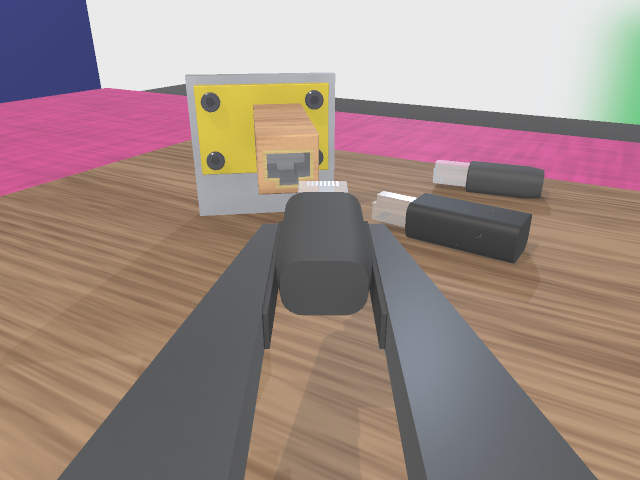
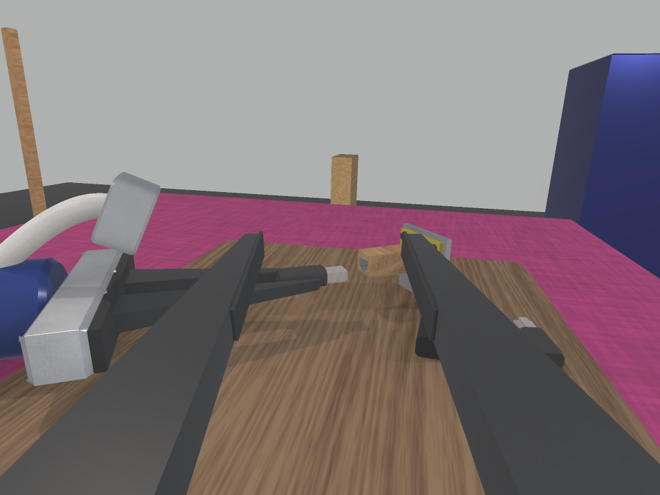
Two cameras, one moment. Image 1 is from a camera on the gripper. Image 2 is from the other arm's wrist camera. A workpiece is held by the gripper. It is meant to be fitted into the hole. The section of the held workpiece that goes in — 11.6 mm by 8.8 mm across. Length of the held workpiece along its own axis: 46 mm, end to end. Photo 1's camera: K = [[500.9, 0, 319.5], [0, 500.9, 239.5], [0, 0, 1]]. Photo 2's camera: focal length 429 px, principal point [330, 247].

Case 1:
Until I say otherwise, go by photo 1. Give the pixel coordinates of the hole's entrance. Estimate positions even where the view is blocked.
[288, 165]
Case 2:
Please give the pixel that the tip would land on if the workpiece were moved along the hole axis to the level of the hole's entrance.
[313, 171]
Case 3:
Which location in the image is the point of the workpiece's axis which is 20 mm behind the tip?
[323, 225]
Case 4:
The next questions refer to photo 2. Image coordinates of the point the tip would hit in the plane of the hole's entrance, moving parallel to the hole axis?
[368, 269]
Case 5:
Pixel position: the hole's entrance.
[363, 263]
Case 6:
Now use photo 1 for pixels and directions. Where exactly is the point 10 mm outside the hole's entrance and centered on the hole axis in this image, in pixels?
[291, 176]
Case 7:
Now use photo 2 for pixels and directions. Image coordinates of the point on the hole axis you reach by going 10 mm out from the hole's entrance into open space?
[351, 265]
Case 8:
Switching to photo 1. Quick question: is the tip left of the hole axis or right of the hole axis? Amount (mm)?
6.0 mm right
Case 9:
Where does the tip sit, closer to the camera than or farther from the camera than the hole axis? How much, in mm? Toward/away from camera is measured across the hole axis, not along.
4.2 mm farther
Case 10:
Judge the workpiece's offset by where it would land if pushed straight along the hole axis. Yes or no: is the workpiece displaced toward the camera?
No
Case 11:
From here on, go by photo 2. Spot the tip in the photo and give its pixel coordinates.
[344, 272]
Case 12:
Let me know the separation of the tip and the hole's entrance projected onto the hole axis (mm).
18.6
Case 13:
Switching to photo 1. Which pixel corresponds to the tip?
[322, 193]
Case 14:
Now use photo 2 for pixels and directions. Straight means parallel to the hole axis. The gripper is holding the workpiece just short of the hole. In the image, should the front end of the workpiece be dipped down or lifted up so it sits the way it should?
up
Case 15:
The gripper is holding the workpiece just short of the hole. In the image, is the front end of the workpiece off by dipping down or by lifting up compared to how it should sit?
down
